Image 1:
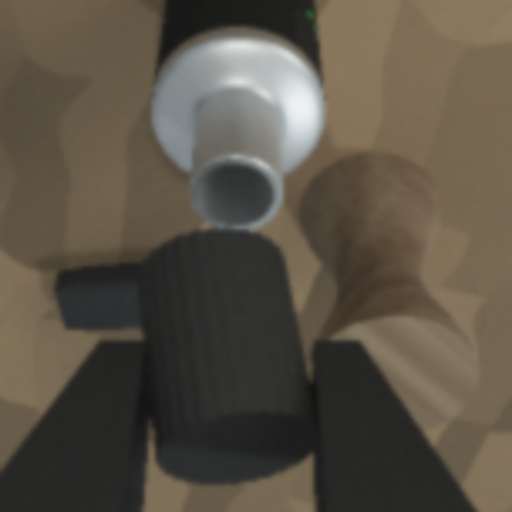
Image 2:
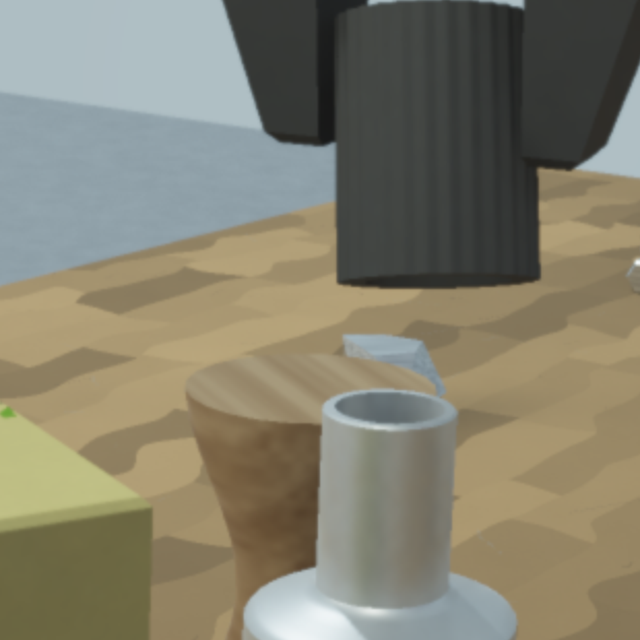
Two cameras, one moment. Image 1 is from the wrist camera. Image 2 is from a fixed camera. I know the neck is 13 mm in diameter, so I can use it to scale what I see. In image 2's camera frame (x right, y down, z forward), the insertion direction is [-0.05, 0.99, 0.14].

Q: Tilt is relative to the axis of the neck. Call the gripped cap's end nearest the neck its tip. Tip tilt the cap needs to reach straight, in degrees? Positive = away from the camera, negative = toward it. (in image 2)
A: +18°
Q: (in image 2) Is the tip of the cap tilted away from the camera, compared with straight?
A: No
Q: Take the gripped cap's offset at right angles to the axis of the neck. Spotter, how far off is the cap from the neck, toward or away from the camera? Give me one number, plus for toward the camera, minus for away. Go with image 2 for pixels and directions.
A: -2.7 mm
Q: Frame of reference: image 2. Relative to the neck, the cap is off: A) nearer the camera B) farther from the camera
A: B
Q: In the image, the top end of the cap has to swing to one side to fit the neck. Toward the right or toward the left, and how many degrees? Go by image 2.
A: Toward the right, 3°
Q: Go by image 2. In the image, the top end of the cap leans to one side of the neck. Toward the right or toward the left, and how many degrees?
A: Toward the left, 3°
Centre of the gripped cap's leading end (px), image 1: (211, 272)
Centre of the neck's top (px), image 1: (236, 195)
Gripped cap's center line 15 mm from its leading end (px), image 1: (226, 370)
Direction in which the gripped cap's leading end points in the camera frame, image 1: [-0.15, -0.82, 0.56]
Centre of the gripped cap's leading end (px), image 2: (438, 281)
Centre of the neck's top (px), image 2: (390, 407)
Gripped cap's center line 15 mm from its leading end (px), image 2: (436, 128)
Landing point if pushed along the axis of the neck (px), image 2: (433, 401)
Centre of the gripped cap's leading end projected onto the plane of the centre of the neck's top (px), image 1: (214, 217)
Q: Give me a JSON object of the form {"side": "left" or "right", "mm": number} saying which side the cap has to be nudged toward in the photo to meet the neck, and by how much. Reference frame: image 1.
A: {"side": "right", "mm": 2.9}
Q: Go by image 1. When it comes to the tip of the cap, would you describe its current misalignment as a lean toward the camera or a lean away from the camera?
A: Toward
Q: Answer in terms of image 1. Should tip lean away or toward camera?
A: away
